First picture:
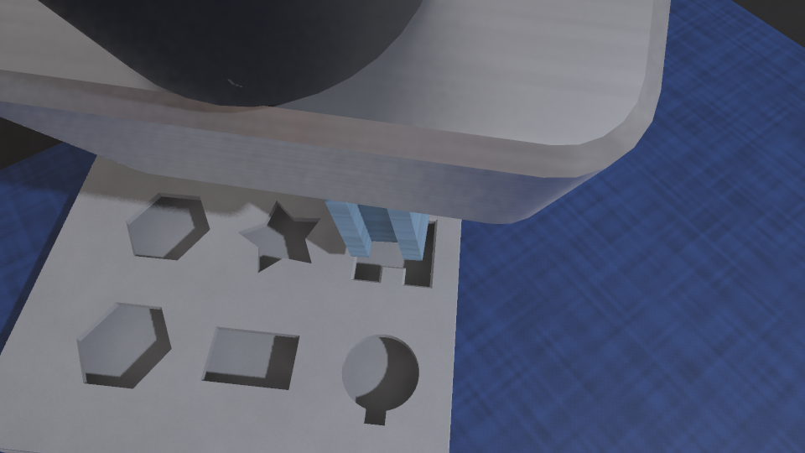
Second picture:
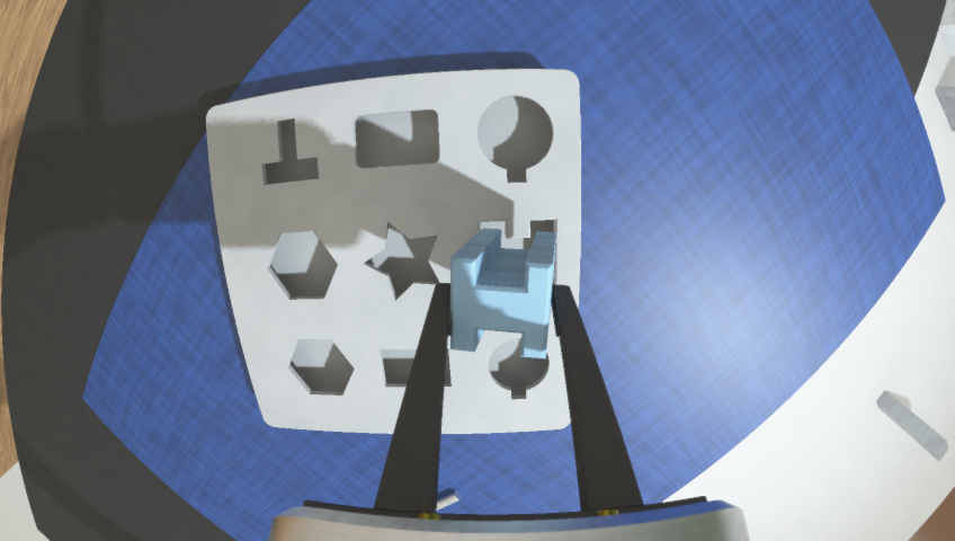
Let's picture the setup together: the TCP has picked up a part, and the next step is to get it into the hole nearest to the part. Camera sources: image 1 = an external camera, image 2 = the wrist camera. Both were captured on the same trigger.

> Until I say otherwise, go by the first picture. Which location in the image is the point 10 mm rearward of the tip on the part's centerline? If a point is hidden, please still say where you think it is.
(388, 216)

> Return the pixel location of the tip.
(392, 229)

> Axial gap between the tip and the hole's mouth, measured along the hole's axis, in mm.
15.5 mm

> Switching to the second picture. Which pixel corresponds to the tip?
(517, 265)

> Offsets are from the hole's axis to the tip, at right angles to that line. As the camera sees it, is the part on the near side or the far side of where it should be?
the near side

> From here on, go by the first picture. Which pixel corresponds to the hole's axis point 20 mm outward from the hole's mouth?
(396, 225)

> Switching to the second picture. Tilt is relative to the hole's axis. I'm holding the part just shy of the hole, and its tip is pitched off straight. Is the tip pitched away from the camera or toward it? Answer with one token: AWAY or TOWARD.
AWAY

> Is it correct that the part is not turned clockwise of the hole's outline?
No

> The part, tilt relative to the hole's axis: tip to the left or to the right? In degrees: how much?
10° right

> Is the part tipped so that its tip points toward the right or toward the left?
Its tip points toward the right.

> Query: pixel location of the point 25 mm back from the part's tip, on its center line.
(510, 282)

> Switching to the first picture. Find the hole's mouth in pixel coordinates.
(395, 248)

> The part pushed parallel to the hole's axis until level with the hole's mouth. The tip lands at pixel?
(392, 246)

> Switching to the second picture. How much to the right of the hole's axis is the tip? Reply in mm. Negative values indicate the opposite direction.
-1.3

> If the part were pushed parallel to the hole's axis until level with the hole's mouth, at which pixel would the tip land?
(515, 255)

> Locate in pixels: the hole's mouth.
(518, 257)

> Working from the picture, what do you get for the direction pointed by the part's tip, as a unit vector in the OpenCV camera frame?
[0.19, -0.27, 0.94]

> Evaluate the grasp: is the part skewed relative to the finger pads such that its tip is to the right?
Yes
